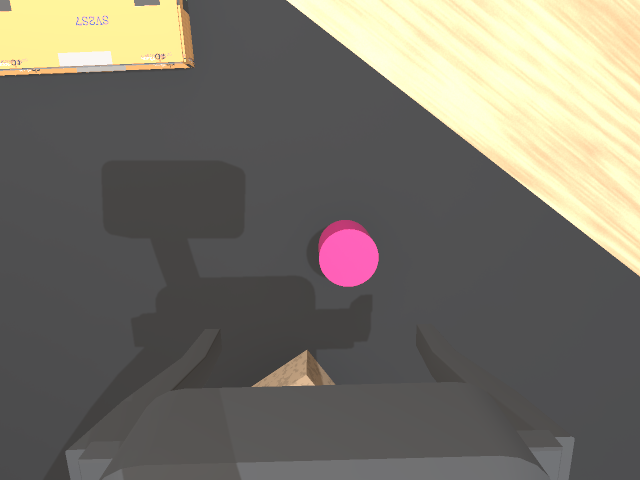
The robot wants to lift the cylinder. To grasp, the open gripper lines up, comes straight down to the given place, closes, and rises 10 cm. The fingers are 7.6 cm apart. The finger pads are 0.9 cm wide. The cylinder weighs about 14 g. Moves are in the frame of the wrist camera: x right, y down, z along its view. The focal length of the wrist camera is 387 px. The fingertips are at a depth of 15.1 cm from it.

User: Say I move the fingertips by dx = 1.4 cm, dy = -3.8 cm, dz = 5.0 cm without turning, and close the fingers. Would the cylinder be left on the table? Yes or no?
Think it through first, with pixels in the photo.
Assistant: Open fingertips: (273, 241) and (420, 237)
Their height above the table: 0.5 cm
Way in: clear.
The fingers overlap it by 2.0 cm from their tips.
Width at the pads: 2.7 cm
Once gripped, the pads press on it head-on.
Weight: about 14 g
Center of mass: (346, 251), 0.5 cm horizontally from the middle of where it's gripped
The pads can hold that.
Answer: No

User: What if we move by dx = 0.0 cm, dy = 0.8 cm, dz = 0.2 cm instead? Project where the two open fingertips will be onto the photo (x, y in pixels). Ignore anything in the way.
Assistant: (222, 359) and (415, 354)

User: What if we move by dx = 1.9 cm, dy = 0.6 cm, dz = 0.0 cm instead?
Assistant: (270, 354) and (465, 349)
